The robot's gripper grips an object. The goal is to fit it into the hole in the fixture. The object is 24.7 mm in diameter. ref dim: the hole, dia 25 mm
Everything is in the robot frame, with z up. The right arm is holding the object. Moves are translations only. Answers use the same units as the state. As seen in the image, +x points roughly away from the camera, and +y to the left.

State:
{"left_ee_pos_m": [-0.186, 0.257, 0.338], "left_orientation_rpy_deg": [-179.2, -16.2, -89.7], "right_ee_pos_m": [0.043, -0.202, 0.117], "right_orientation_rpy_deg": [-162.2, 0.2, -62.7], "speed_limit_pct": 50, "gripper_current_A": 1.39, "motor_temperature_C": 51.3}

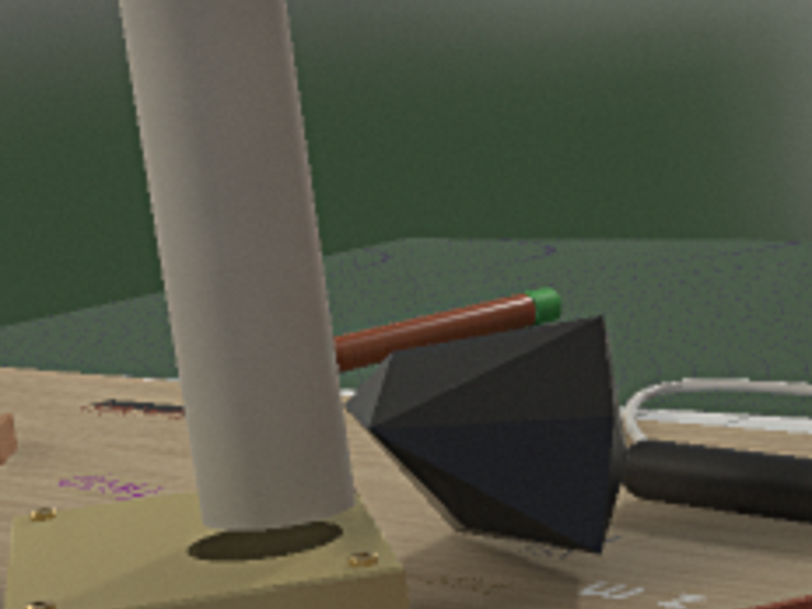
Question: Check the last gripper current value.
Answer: 1.39 A
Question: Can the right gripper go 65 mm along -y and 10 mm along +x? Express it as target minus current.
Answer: [0.010, -0.065, 0.000]
